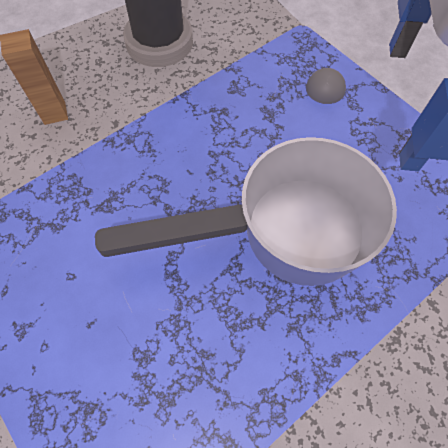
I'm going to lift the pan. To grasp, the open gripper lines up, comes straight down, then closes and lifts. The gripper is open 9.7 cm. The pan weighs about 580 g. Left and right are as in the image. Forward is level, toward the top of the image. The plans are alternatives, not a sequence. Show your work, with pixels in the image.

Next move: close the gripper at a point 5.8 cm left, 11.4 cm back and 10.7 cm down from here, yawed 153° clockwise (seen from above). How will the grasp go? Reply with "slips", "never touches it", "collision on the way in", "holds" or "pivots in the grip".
Open fingertips: [290, 239] and [338, 339]
Their height above the table: 3.4 cm
Way in: clear.
The fingers overlap it by 3.0 cm from their tips.
Width at the pads: 1.4 cm
Once gripped, the pads press on it about 25° from head-on.
Weight: about 580 g
Center of mass: [301, 220], 6.3 cm horizontally from the middle of where it's gripped
That's more twist than the pads can resist.
Answer: pivots in the grip

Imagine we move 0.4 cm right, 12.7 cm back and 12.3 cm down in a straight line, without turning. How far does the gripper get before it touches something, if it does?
Path of the gripper's tip: [402, 102] to [379, 305]
Height above the table: 14.2 cm to 1.8 cm
After 11.2 cm, a finger hits the pan at [390, 189].
Answer: About 11.2 cm
